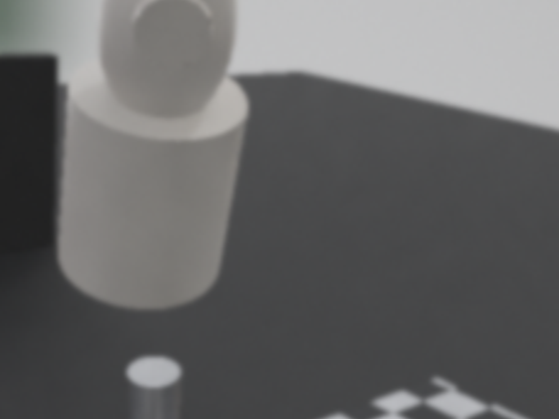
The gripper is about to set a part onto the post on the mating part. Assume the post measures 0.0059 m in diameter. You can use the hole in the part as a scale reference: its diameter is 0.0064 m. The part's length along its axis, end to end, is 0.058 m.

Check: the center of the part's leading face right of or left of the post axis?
Left
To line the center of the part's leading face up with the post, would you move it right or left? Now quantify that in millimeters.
Right, 2 mm
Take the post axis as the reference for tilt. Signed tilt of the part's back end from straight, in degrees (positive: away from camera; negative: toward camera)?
-10°
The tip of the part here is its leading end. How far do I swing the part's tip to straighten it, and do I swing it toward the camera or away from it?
10°, toward the camera
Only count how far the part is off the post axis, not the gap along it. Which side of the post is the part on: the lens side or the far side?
the far side
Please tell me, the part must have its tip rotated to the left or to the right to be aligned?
To the right.
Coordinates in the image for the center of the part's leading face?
(139, 259)
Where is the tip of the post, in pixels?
(154, 371)
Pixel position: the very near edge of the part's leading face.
(137, 310)
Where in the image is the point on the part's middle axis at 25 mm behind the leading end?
(165, 48)
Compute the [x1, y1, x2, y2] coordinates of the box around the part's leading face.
[58, 213, 218, 311]
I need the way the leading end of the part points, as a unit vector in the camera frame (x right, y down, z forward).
[-0.16, 0.80, 0.58]
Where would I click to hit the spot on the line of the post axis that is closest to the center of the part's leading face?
(155, 265)
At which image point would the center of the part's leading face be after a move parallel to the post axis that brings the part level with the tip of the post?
(139, 364)
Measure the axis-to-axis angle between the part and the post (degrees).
11°
